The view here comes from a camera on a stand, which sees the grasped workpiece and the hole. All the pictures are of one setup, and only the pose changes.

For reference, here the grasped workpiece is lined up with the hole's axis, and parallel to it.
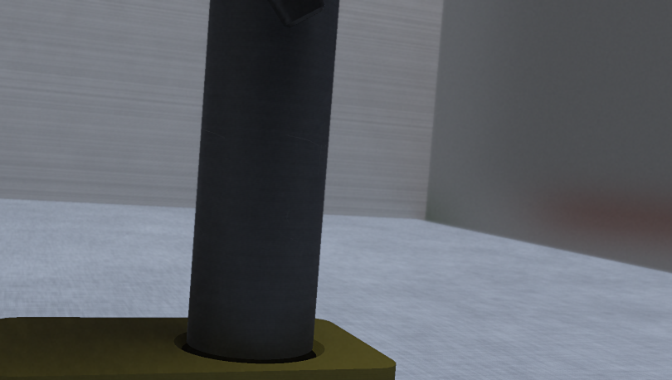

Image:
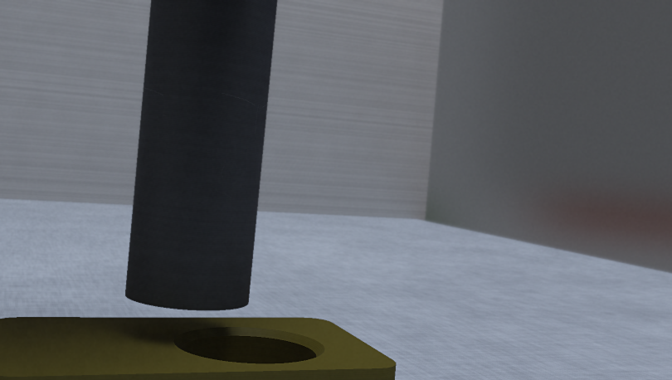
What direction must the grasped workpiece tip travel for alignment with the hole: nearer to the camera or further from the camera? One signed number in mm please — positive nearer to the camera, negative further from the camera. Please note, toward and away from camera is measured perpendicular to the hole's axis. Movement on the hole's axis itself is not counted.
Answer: 8.7
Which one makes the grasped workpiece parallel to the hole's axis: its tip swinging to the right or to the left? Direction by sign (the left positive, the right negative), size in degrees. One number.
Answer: -1
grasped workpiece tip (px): [187, 298]
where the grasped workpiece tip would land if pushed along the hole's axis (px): [185, 332]
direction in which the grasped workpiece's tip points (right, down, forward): [-0.10, 0.99, 0.05]

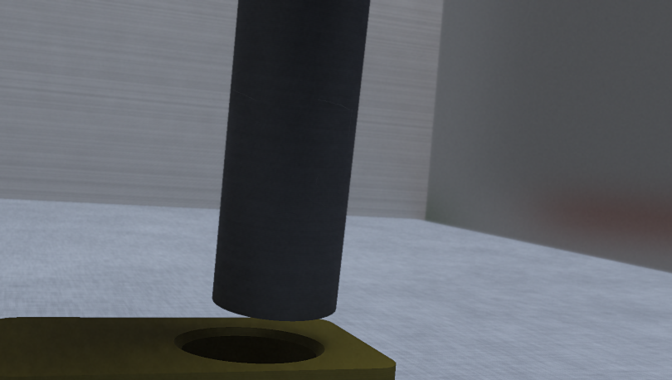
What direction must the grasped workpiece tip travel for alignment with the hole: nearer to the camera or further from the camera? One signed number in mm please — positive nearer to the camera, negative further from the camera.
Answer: 2.7
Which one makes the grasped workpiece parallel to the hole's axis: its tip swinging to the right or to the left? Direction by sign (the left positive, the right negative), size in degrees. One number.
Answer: -1
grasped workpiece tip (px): [274, 302]
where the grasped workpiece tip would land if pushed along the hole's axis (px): [271, 342]
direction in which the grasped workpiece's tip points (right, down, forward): [-0.11, 0.98, 0.14]

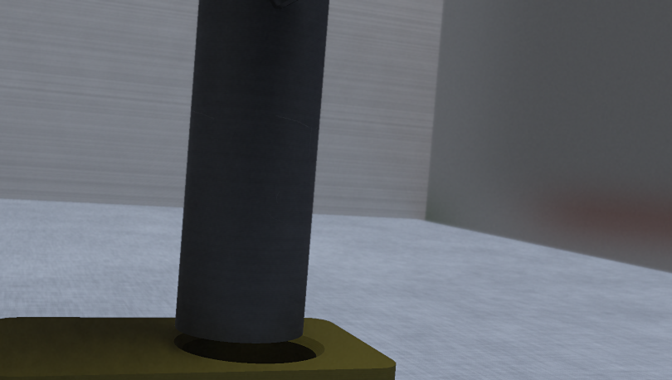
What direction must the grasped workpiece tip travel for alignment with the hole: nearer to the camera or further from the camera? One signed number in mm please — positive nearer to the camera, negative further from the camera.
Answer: -1.9
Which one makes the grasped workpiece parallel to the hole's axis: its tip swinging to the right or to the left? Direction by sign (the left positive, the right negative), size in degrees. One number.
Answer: 0
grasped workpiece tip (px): [239, 328]
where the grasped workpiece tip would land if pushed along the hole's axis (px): [238, 344]
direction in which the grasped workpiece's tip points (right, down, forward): [-0.08, 1.00, 0.04]

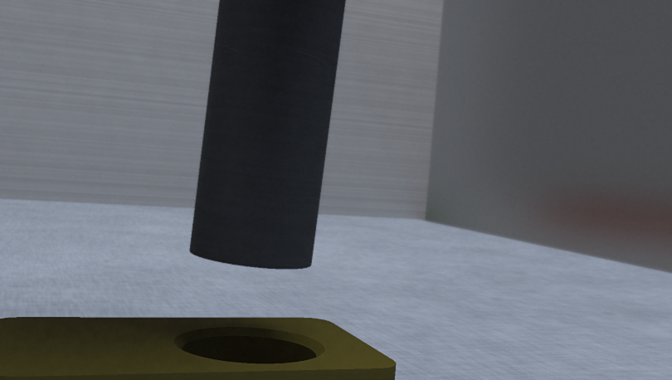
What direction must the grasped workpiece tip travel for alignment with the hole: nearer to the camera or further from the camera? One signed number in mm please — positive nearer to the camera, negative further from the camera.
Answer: 7.3
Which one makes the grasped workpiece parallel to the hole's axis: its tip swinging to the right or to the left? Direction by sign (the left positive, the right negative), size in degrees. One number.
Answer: -3
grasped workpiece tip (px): [250, 257]
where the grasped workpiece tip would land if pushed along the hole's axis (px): [245, 336]
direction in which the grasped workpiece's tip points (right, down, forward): [-0.13, 0.99, 0.06]

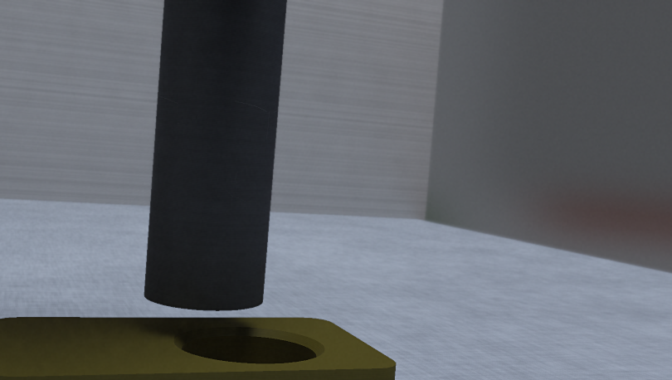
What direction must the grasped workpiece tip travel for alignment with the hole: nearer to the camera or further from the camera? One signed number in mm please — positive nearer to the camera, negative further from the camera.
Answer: 15.5
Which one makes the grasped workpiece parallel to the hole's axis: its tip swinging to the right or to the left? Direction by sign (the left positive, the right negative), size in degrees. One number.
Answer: 0
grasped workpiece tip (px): [204, 297]
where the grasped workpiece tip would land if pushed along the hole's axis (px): [202, 327]
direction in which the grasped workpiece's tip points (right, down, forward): [-0.08, 0.99, 0.07]

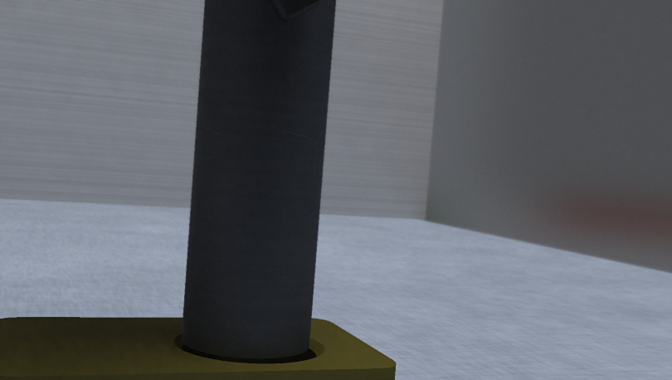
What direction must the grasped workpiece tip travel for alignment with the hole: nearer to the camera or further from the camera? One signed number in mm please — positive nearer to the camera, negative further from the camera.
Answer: -2.2
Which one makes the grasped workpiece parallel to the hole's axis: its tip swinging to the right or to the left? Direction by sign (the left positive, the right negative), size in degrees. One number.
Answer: 0
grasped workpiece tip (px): [245, 342]
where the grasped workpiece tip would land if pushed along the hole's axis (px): [245, 345]
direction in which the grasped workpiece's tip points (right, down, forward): [-0.08, 1.00, 0.05]

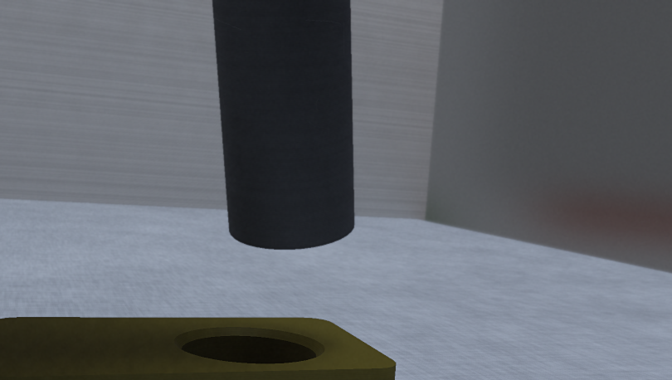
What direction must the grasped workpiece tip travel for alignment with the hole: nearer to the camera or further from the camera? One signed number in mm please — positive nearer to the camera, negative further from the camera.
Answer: 1.5
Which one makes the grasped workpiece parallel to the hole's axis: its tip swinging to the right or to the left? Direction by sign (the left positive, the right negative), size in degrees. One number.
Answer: 7
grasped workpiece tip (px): [291, 225]
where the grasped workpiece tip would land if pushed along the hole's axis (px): [283, 344]
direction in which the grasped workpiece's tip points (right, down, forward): [0.03, 0.94, 0.33]
